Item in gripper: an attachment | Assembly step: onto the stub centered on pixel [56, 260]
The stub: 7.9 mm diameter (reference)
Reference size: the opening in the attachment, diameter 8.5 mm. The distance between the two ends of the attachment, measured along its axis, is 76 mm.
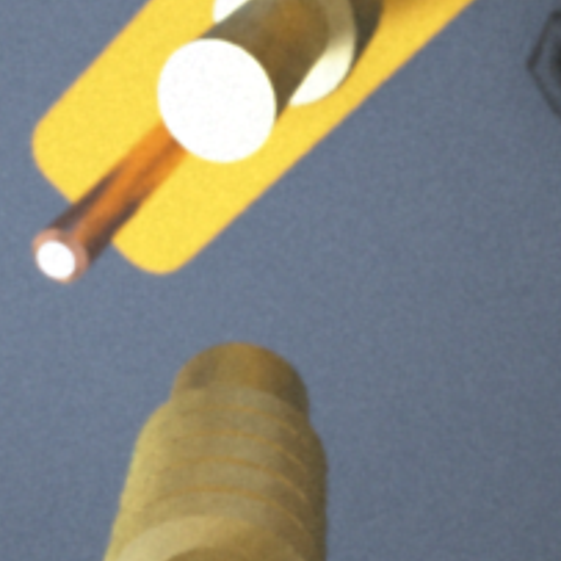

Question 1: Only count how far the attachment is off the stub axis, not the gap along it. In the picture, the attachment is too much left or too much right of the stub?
Too much right
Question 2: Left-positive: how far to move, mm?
32 mm
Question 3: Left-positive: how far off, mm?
-32 mm
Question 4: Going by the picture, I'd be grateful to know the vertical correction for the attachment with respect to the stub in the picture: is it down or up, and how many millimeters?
Up, 7 mm
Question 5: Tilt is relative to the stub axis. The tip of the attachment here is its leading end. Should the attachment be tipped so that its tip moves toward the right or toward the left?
Its tip should move toward the right.
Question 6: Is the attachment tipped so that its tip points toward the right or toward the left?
Its tip points toward the left.
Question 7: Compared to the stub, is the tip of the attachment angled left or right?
Left.
